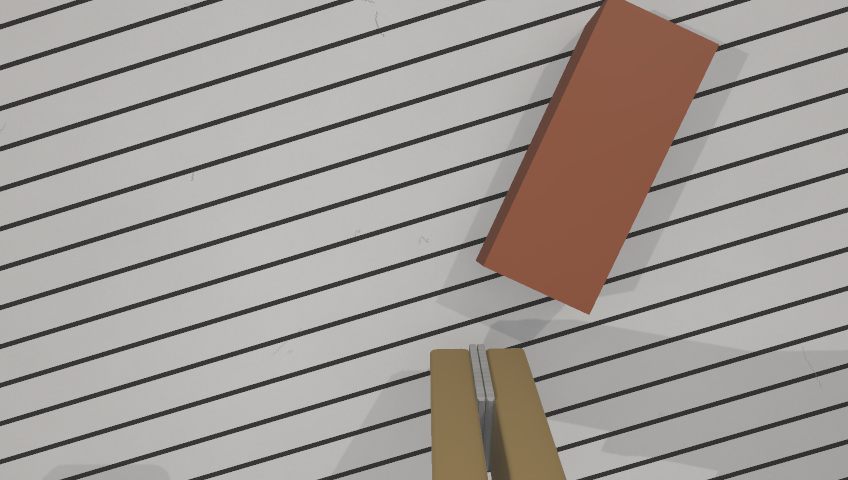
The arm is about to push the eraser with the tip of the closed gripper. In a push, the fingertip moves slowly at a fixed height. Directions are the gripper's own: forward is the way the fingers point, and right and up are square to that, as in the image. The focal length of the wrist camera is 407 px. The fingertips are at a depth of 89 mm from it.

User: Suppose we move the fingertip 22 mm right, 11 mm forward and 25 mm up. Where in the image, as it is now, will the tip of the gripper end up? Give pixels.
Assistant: (576, 252)

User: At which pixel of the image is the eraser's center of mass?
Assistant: (587, 161)

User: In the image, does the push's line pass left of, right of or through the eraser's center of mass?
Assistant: Right of it

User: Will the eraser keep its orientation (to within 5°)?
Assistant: No.

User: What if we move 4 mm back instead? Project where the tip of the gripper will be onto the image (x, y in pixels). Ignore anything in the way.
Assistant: (477, 392)

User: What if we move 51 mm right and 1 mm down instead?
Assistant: (708, 380)

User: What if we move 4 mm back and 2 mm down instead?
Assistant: (476, 400)

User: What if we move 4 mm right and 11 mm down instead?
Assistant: (488, 415)
